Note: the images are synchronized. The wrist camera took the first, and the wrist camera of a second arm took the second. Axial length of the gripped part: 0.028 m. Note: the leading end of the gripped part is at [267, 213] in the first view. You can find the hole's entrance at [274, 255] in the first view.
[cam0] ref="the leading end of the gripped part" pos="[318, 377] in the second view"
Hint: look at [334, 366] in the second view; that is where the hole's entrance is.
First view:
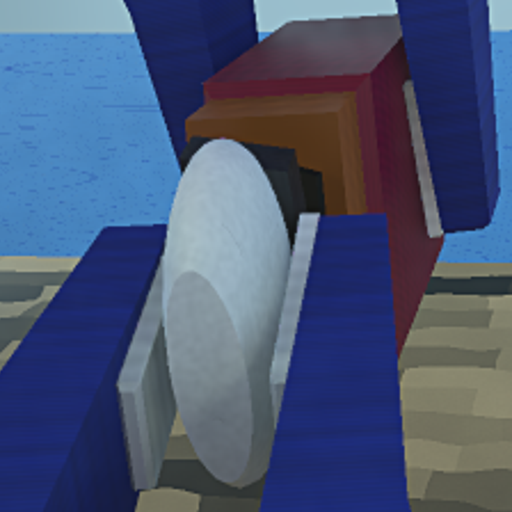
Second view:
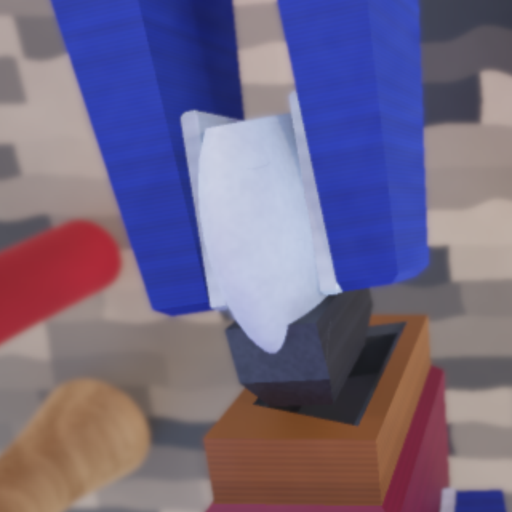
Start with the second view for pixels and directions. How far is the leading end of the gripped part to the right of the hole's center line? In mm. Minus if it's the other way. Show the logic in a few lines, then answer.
Leading end at [318, 377], hole at [334, 366]
Gap along the axis ≈ 1.1 mm
Pushed straight in, it lands at [319, 387]
Its miss has a component of 16.6 px to the left
Scale that way ≈ 9.36 px/mm
Offset = 16.6 / 9.36 = 1.8 mm
So: -1.8
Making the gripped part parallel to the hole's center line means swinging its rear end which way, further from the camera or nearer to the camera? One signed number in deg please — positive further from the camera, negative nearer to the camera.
-7
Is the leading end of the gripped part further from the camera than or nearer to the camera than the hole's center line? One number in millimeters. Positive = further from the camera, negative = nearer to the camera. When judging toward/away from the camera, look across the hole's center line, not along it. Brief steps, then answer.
The second view: leading end at [318, 377], hole at [334, 366]
The first view: leading end at [267, 213], hole at [274, 255]
Let g be the gap along the axis, d the offset away from the second view's camera, and s the offset to the right in the second view
s ≈ -1.8 mm
In the second view it looks -1.0 mm out along the axis: 0.9 g + 0.44 d = -1.0
In the first view it looks -3.2 mm across the axis (right is positive): 0.87 d - 0.49 s = -3.2
Solving: g = 1.2 mm, d = -4.7 mm
So: -4.7
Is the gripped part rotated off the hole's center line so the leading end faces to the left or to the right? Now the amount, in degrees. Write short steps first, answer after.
Leading end at [318, 377]
20 mm back along its center line: [271, 196]
If it were straight, that would be at [299, 196]
The difference has a component of 28.1 px to the left
At about 10.37 px/mm, that's 28.1 / 10.37 = 2.7 mm
Its rear end leans asin(2.7 / 20) = 8° that way, so its leading end points to the right
So: 8° right
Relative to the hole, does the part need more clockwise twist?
Yes.
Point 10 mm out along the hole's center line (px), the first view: [240, 302]
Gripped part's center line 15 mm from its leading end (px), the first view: [240, 290]
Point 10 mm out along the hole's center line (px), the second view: [325, 283]
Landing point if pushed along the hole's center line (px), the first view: [271, 209]
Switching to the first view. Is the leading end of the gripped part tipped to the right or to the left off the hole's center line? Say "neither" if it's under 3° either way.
Left
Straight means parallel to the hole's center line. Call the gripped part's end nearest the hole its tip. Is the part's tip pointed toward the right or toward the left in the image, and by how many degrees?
Toward the left, 10°
